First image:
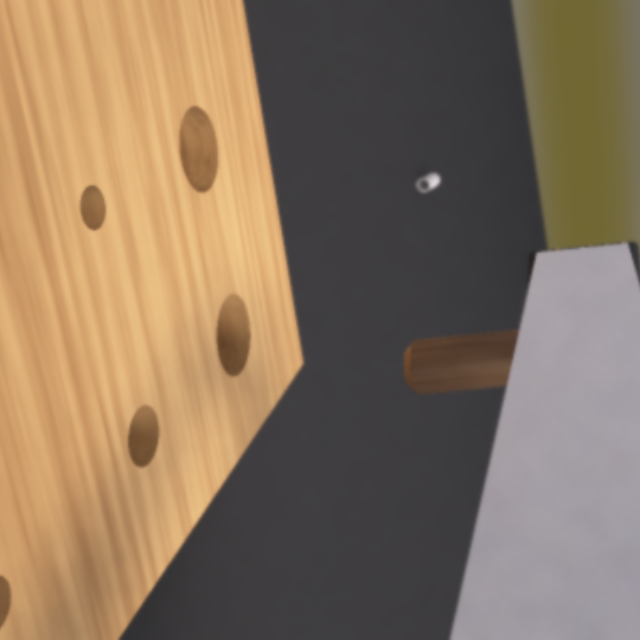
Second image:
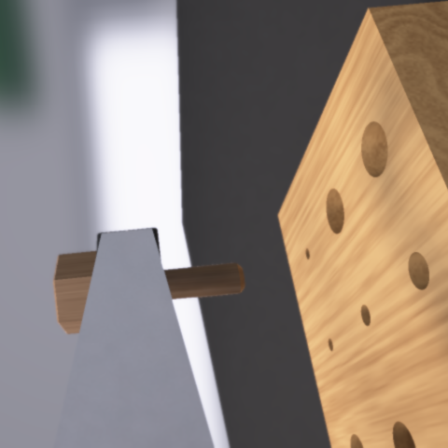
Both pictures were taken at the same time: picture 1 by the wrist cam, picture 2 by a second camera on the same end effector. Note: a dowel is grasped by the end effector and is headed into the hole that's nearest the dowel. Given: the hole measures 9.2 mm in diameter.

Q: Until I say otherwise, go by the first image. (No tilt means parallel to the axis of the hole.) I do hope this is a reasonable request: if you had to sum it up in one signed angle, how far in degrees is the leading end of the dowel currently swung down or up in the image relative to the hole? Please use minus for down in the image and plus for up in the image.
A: -2°
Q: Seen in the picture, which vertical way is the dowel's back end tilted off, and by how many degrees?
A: Up, 2°
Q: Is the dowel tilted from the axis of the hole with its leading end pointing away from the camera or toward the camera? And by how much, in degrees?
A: Away, 2°
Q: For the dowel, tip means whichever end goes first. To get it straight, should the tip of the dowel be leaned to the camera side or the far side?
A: Lean it 2° to the camera side.
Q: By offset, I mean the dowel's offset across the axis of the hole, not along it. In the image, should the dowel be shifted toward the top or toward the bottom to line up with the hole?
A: Toward the bottom
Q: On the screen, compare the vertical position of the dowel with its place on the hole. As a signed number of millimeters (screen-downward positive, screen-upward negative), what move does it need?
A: +8 mm
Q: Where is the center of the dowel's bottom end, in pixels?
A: [408, 367]
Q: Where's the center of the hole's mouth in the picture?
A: [144, 436]
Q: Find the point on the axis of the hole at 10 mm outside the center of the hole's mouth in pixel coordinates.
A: [208, 432]
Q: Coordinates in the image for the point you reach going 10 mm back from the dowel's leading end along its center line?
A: [473, 361]
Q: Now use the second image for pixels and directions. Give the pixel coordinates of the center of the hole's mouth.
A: [418, 270]
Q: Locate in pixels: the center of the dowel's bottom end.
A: [242, 277]
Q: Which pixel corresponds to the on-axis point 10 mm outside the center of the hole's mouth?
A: [376, 273]
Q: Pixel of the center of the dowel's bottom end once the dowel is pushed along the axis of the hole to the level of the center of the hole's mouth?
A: [401, 267]
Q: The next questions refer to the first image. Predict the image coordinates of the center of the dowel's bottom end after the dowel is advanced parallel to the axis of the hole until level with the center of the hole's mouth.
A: [146, 382]
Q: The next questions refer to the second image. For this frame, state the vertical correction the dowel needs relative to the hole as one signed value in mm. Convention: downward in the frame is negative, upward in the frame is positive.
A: -1 mm
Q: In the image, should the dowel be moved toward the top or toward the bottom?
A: Bottom
